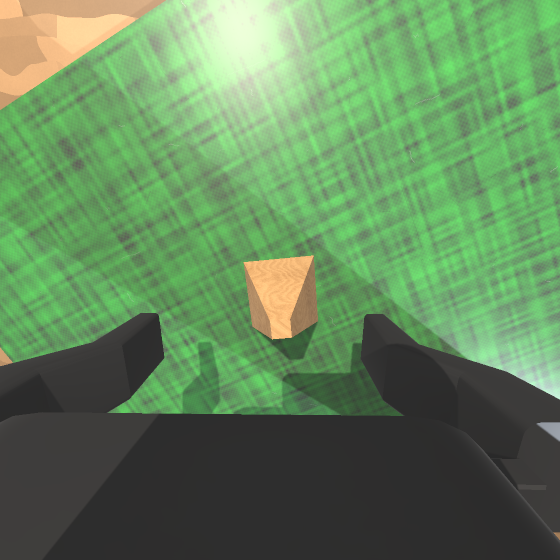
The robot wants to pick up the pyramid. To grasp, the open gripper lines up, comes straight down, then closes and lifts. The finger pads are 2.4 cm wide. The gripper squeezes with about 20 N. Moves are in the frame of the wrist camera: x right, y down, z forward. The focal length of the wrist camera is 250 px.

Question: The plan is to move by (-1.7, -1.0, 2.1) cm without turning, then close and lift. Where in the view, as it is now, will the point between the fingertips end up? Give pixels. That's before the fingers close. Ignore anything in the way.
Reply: (233, 310)

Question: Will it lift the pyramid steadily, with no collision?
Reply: Yes

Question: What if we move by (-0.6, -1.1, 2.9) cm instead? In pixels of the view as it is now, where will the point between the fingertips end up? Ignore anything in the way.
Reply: (254, 307)

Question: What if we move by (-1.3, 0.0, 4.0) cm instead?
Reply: (245, 322)
